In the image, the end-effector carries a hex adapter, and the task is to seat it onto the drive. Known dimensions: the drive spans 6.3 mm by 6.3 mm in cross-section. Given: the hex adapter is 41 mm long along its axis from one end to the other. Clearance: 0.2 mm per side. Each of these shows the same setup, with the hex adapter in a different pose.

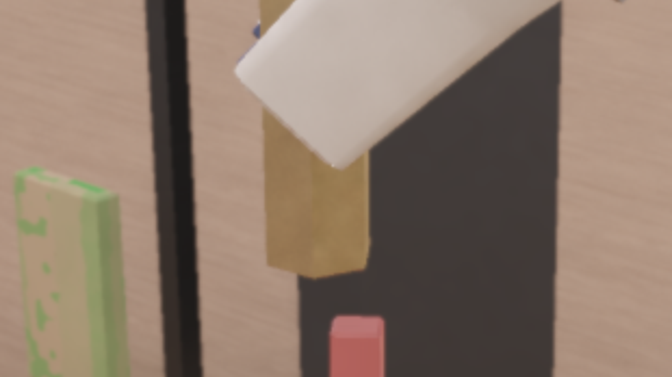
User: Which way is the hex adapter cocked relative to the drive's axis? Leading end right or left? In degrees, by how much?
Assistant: left, 0.4°

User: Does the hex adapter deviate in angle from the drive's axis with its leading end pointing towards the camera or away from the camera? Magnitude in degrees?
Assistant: away, 2.9°

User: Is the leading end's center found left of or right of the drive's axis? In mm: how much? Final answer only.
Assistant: left, 4.6 mm

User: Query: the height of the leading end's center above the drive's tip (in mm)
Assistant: 9.2 mm

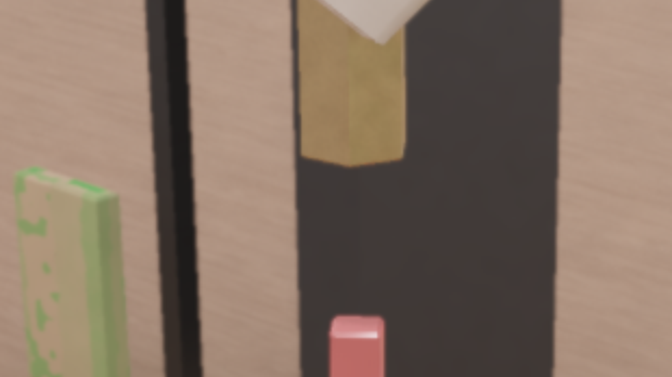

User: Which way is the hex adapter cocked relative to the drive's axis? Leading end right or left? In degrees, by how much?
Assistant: 0.0°

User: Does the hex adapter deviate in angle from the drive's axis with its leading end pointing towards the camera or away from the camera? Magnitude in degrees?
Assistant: 0.0°

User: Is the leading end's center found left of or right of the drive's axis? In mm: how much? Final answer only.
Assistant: 0.0 mm

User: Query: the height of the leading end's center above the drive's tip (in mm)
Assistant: 23.5 mm

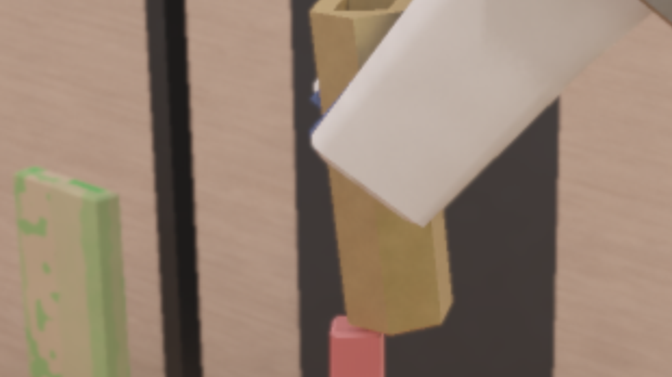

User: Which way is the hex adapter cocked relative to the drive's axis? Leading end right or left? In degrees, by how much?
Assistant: right, 5.3°

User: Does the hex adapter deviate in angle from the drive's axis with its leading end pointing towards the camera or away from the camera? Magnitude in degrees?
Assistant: away, 0.6°

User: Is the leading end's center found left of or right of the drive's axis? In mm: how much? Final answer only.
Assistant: right, 5.5 mm

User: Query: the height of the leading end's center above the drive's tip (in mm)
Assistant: 1.3 mm

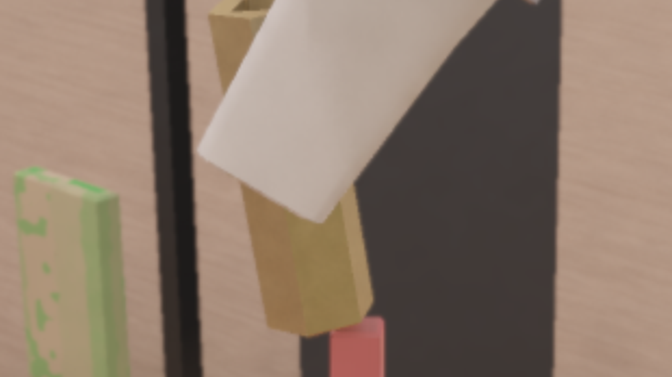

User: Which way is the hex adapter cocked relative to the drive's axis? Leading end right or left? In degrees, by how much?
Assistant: right, 8.1°

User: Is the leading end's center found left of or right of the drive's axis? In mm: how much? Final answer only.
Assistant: left, 4.5 mm

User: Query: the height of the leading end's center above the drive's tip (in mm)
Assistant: 1.0 mm

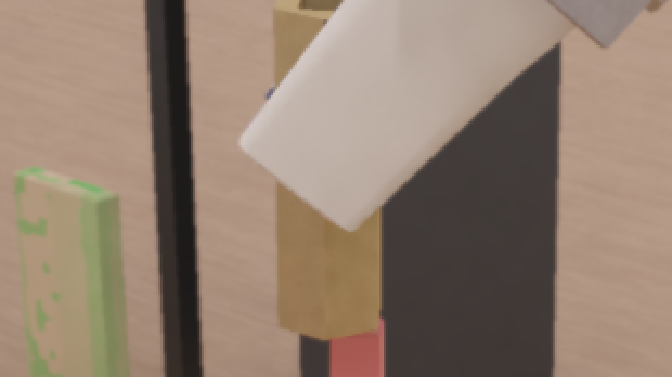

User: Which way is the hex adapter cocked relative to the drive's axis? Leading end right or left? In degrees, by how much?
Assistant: left, 0.8°

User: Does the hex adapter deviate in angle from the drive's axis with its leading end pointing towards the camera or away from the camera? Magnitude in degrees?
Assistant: away, 1.7°

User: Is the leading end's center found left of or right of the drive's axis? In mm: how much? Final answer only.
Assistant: left, 3.4 mm

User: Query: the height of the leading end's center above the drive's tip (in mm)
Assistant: 1.9 mm

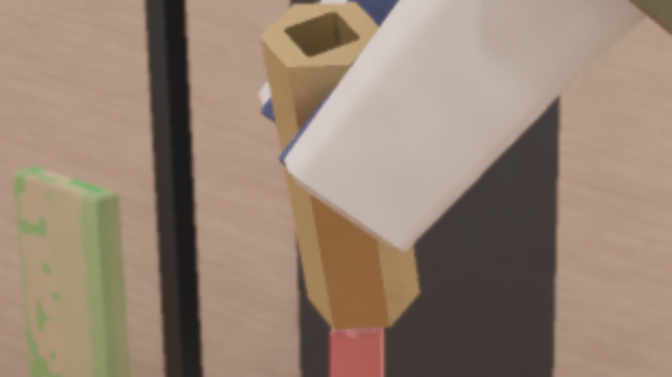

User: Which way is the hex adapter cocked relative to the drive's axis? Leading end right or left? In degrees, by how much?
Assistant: right, 6.1°

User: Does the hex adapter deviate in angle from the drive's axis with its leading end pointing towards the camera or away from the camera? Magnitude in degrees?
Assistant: away, 21.0°

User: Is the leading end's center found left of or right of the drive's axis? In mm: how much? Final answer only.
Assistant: right, 1.0 mm

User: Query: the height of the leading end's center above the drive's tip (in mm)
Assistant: 4.0 mm

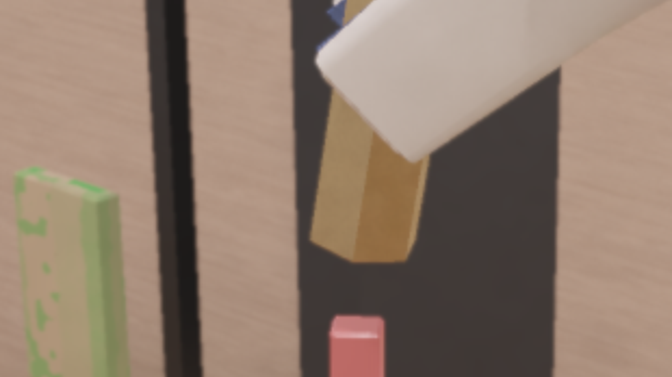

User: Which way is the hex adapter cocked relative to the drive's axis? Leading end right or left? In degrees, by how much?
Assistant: left, 9.0°

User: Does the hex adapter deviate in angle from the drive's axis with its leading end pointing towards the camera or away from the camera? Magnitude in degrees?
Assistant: away, 4.2°

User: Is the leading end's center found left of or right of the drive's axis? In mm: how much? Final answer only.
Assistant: right, 0.9 mm

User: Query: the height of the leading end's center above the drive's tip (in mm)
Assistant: 10.6 mm

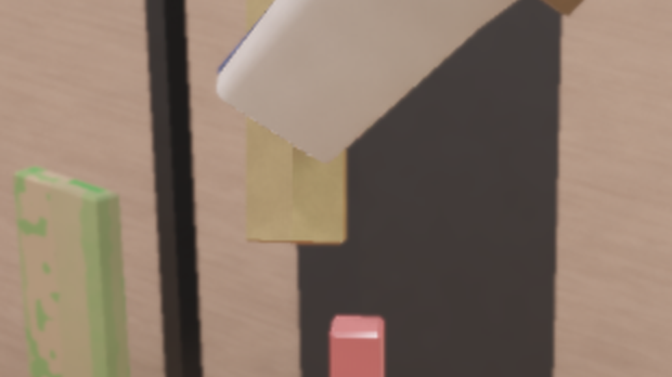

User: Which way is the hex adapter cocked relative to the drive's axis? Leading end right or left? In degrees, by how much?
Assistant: left, 1.5°

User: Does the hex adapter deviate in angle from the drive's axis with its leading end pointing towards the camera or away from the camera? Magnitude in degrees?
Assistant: towards, 18.5°

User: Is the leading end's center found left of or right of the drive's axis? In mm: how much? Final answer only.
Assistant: left, 7.4 mm

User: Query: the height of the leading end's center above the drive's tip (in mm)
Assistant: 8.3 mm
